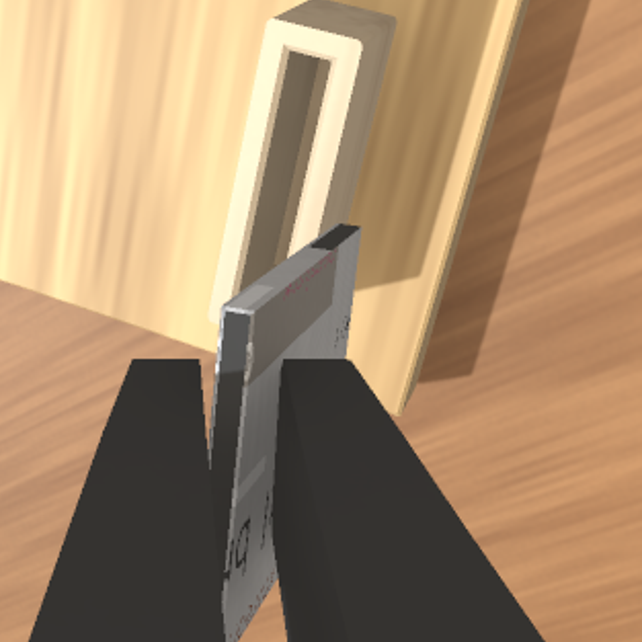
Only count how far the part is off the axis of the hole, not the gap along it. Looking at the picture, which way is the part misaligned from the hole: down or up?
Down
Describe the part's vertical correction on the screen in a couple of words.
Move it up
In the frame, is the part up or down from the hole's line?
It's down from the line in the frame.
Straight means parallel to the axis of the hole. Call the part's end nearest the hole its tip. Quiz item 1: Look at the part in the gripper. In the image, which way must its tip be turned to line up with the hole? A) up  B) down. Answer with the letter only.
A
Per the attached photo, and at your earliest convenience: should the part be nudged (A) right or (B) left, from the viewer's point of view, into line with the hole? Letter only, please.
B
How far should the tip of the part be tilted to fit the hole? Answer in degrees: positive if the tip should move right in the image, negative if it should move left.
+2°
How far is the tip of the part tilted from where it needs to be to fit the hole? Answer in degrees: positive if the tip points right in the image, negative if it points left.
-2°
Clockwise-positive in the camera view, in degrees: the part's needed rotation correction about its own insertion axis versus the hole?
9°
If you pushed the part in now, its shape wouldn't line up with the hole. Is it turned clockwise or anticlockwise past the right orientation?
It's turned anticlockwise past it.
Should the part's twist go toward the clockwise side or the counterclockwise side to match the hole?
clockwise
